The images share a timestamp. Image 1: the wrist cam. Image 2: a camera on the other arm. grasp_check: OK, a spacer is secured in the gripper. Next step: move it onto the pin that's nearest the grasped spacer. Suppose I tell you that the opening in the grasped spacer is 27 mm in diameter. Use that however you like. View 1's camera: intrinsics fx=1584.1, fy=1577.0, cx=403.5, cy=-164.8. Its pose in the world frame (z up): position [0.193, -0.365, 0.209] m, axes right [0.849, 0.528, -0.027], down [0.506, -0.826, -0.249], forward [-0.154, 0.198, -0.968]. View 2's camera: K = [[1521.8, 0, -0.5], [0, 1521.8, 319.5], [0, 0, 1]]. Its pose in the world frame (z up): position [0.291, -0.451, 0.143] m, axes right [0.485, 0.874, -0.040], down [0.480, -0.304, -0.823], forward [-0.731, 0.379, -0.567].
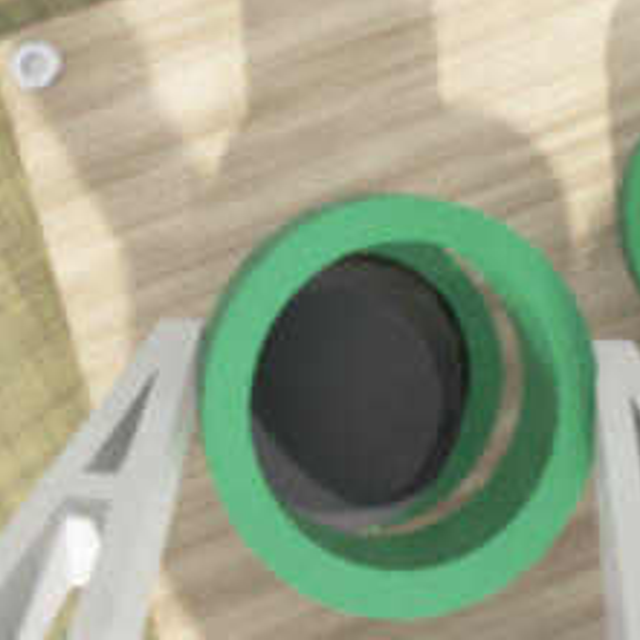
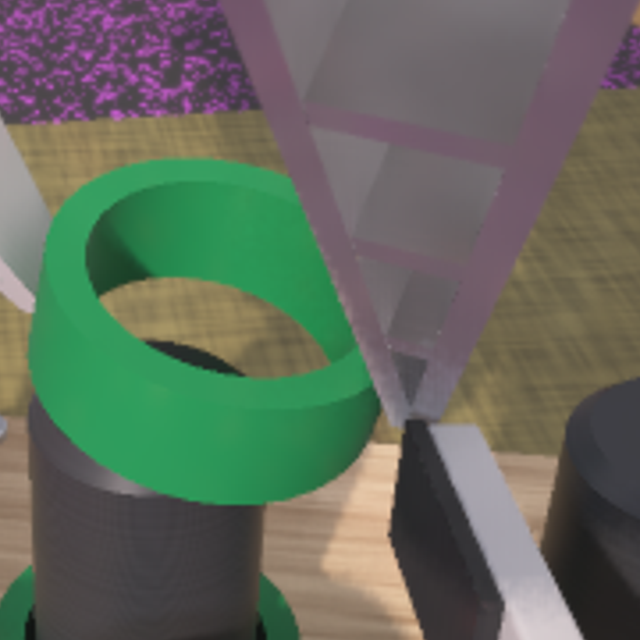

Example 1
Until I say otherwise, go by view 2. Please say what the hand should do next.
Swing the spacer's tail end 9.7 deg left and 7.7 deg away from the camera, pivoting on its leading end. Shift the spacer 5.0 mm left. Then push it straight on.
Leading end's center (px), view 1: [381, 381]
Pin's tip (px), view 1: [334, 399]
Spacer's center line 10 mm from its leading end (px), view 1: [400, 397]
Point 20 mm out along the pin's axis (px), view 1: [317, 423]
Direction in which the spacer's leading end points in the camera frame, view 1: [-0.18, 0.19, 0.97]
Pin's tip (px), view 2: [149, 399]
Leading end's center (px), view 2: [201, 370]
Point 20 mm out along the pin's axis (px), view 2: [152, 226]
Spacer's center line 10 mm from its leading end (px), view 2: [223, 295]
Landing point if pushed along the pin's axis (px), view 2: [200, 401]
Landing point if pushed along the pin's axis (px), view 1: [383, 377]
